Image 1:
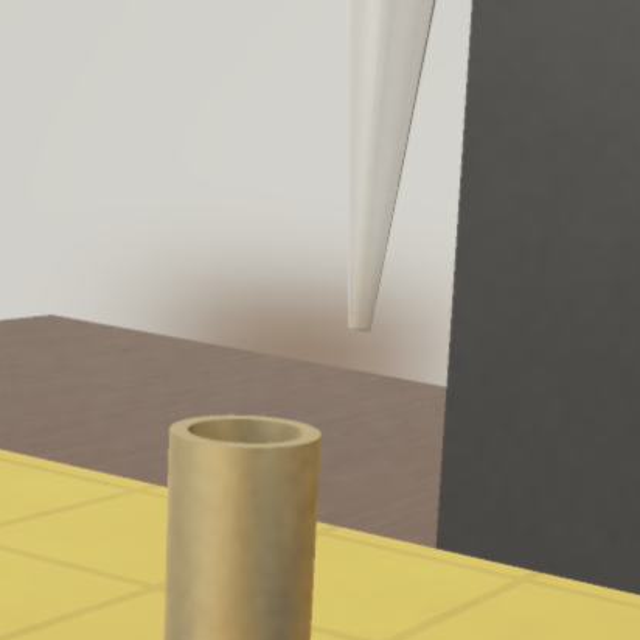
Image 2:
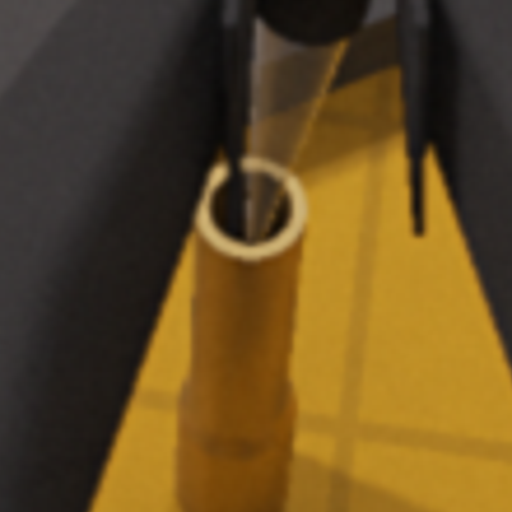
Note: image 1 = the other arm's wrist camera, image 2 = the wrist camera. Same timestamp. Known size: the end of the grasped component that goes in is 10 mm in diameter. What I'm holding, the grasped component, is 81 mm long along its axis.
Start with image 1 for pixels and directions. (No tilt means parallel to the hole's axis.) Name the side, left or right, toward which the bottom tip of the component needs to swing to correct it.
right
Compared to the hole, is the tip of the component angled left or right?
Left.
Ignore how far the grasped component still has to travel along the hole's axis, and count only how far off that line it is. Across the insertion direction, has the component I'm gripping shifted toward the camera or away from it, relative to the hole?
It has shifted toward the camera.
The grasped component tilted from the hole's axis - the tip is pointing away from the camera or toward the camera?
toward
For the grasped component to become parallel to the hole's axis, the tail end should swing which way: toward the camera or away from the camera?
toward
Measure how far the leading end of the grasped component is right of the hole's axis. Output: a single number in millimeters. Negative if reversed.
10
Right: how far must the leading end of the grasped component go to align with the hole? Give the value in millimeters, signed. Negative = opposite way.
-10
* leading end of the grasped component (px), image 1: (359,329)
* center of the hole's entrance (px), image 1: (246,430)
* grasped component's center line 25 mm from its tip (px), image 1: (387,46)
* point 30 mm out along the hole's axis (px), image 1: (259,101)
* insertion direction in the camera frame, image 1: [-0.10, 0.97, 0.21]
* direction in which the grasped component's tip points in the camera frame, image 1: [-0.13, 0.98, 0.13]
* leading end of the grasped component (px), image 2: (254,237)
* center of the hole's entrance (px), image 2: (250,207)
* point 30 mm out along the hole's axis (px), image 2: (261,53)
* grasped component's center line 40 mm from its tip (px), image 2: (304,16)
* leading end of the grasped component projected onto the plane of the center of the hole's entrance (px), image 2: (250,289)
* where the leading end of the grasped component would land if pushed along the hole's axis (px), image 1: (352,447)
